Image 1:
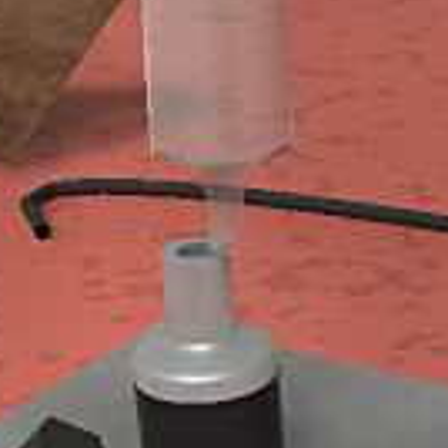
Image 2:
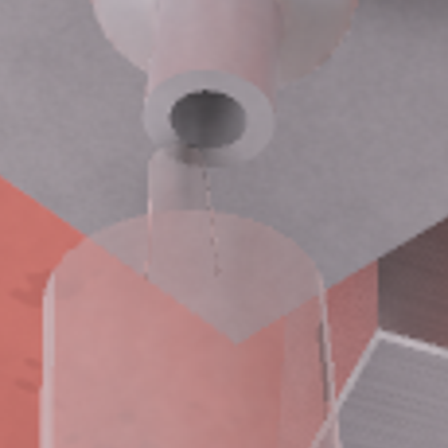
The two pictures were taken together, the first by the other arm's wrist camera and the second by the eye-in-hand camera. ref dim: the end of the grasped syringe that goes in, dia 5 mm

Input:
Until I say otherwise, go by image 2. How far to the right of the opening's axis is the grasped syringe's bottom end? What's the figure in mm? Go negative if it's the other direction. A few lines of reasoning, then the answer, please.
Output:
Leading end at (177, 163), opening at (208, 119)
Gap along the axis ≈ 0.3 mm
Pushed straight in, it lands at (178, 160)
Its miss has a component of 25.2 px to the left
Scale that way ≈ 14.04 px/mm
Offset = 25.2 / 14.04 = 1.8 mm
So: -1.8
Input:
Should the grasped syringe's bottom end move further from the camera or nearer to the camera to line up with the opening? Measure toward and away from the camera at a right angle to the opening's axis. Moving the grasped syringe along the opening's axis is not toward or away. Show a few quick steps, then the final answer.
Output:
Image 2: leading end at (177, 163), opening at (208, 119)
Image 1: leading end at (226, 250), opening at (194, 250)
Let g be the gap along the axis, d the offset away from image 2's camera, and s the offset to the right in image 2
s ≈ -1.8 mm
In image 2 it looks 3.4 mm out along the axis: 0.65 g + 0.76 d + 0.01 s = 3.4
In image 1 it looks -0.3 mm out along the axis: 0.93 g + 0.36 s = -0.3
Solving: g = 0.4 mm, d = 4.2 mm
So: Nearer
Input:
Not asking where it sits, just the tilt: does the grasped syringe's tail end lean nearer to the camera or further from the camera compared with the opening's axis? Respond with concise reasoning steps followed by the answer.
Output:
Leading end at (177, 163)
20 mm back along its center line: (187, 376)
If it were straight, that would be at (152, 366)
The difference has a component of 8.3 px further from the camera
At about 10.03 px/mm, that's 8.3 / 10.03 = 0.8 mm
Its tail end leans asin(0.8 / 20) = 2° that way, so its leading end points nearer to the camera
So: Further
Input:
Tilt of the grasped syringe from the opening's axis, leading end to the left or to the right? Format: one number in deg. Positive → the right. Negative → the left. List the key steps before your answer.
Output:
Leading end at (177, 163)
20 mm back along its center line: (187, 376)
If it were straight, that would be at (152, 366)
The difference has a component of 35.8 px to the right
At about 15.26 px/mm, that's 35.8 / 15.26 = 2.3 mm
Its tail end leans asin(2.3 / 20) = 7° that way, so its leading end points to the left
So: -7
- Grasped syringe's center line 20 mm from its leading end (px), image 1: (220, 100)
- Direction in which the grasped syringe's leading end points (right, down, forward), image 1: [0.03, 0.93, 0.38]
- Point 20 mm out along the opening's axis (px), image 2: (185, 321)
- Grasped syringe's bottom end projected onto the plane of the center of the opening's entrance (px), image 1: (226, 252)
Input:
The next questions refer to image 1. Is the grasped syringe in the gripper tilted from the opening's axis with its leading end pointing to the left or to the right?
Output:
Left
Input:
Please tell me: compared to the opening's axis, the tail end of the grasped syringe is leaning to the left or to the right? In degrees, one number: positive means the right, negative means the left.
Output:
+2
